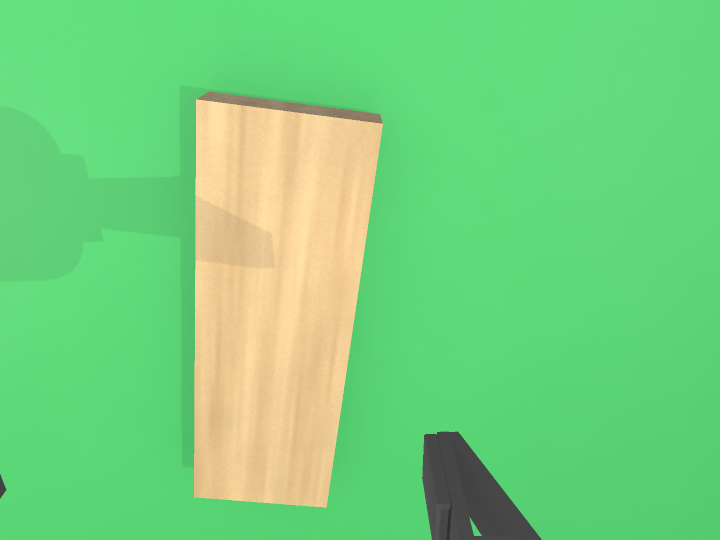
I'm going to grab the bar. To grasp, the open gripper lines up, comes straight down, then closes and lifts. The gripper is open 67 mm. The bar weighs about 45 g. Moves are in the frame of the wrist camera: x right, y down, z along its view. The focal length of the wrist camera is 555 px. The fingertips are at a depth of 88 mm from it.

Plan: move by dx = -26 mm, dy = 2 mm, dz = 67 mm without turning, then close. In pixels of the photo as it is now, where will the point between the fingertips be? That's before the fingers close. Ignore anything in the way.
(183, 386)

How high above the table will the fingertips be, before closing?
22 mm

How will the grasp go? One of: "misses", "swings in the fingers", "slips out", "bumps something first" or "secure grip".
misses
